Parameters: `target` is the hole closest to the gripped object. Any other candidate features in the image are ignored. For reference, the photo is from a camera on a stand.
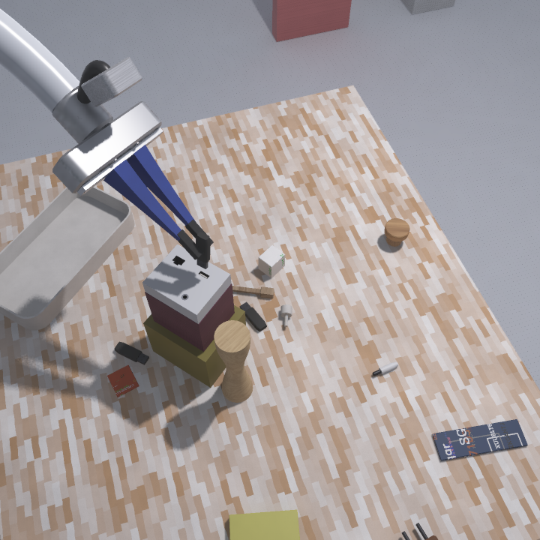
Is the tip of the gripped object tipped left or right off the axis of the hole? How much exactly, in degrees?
7 degrees left

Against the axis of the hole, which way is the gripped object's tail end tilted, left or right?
Right

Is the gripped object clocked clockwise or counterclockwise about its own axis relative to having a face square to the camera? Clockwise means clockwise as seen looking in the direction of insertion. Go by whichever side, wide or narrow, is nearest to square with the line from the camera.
Clockwise

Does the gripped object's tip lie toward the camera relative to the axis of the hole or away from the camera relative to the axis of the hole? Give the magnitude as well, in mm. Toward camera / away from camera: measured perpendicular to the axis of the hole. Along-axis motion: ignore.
0 mm

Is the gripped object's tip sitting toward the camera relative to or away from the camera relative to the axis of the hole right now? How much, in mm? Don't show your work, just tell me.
0 mm

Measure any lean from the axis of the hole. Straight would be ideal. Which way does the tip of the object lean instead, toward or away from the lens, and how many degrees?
Toward the lens, 7°

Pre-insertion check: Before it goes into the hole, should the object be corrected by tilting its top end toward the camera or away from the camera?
Its top end should be tilted 7° toward the camera.
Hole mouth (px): (203, 274)
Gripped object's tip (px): (202, 266)
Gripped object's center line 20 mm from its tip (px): (202, 253)
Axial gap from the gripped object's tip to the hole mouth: 18 mm
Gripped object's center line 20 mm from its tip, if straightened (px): (200, 255)
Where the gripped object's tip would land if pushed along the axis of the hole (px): (203, 274)
